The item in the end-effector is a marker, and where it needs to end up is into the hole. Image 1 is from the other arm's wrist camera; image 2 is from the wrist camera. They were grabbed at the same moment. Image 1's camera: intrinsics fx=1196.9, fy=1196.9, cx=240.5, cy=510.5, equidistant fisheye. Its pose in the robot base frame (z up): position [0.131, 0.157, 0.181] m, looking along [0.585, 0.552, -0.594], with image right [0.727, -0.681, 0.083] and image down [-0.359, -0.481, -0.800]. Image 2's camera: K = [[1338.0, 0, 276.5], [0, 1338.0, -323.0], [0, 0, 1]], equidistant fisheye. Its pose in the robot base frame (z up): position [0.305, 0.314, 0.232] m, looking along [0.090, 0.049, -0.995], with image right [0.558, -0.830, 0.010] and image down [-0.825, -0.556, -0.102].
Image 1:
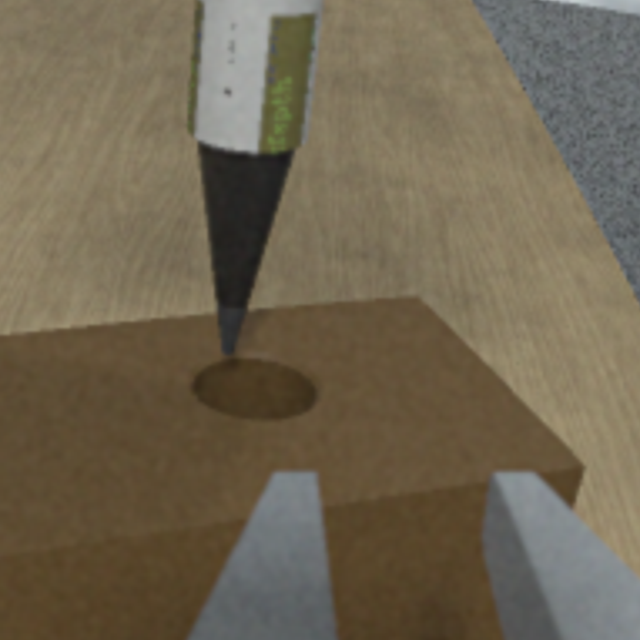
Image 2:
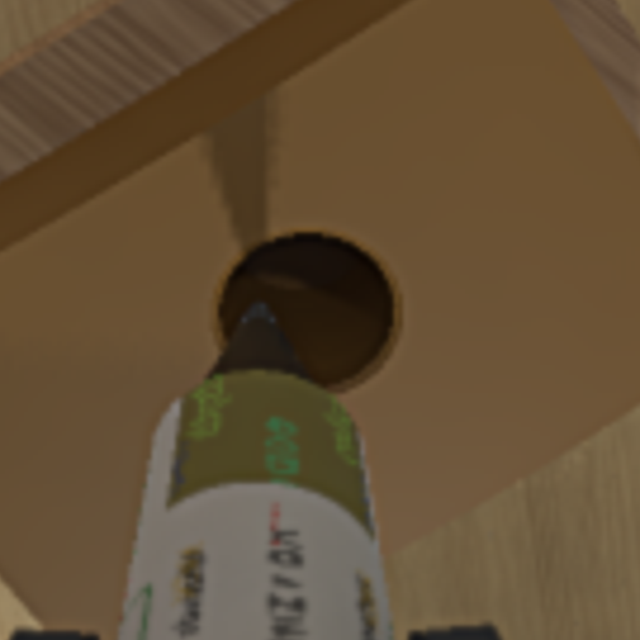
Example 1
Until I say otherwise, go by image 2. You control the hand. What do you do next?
Move the marker 6 mm right and 2 mm to the far side. Then push it straight in.
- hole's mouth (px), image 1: [255, 383]
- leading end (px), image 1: [227, 353]
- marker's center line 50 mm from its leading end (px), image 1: [253, 66]
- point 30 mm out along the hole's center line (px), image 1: [272, 219]
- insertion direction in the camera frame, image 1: [-0.08, 0.80, 0.59]
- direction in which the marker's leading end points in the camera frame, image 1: [-0.08, 0.80, 0.59]
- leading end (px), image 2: [259, 309]
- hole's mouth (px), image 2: [307, 315]
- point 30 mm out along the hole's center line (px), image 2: [316, 423]
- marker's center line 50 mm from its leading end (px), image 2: [257, 519]
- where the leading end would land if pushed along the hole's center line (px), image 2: [259, 298]
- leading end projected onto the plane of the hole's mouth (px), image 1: [225, 371]
